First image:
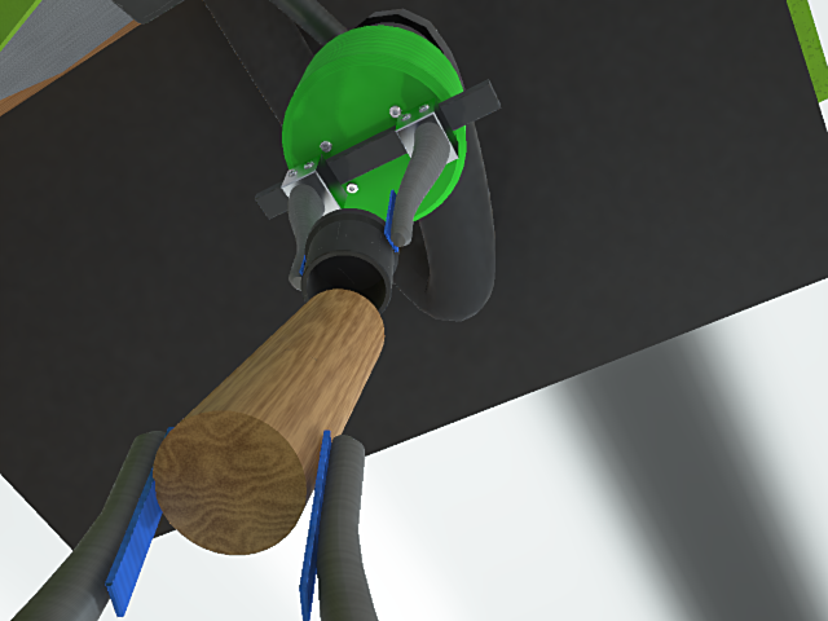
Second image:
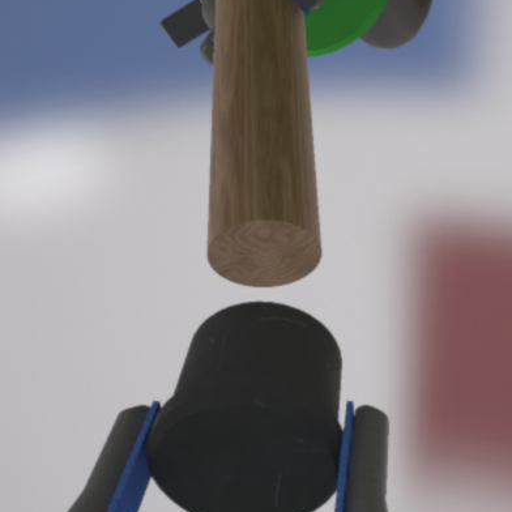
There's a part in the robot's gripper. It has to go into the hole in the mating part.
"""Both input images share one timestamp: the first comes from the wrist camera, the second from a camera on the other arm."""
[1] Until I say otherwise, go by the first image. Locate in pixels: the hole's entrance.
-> [346, 289]
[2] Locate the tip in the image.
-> [340, 332]
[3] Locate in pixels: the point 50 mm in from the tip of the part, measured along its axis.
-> [296, 393]
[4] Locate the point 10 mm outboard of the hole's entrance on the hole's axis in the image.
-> [343, 307]
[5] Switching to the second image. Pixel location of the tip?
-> [265, 255]
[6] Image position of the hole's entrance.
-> [266, 361]
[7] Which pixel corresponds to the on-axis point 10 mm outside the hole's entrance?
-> [272, 328]
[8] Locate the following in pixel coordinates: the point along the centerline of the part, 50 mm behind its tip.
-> [262, 101]
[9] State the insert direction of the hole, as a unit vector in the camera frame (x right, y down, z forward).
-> [0.04, 0.54, -0.84]
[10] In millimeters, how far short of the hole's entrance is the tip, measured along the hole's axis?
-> 30.5 mm
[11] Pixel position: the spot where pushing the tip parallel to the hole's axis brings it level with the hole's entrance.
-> [244, 344]
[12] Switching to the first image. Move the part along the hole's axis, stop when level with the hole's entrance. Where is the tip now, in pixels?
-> [349, 274]
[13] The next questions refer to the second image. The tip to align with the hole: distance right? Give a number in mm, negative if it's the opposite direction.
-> 4.7
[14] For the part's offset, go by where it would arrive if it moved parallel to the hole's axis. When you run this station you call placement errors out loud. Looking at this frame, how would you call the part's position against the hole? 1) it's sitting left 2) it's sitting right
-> 1
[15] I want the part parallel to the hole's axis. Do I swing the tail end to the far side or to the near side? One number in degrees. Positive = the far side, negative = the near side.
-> 19
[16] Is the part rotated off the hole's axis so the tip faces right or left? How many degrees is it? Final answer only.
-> right, 11°
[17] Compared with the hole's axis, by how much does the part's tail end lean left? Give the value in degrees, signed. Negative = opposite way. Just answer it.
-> 11
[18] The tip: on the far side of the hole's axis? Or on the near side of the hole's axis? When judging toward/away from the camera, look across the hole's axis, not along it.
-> near side
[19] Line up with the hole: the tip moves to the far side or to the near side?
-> far side
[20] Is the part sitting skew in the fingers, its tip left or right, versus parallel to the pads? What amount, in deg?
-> left, 5°
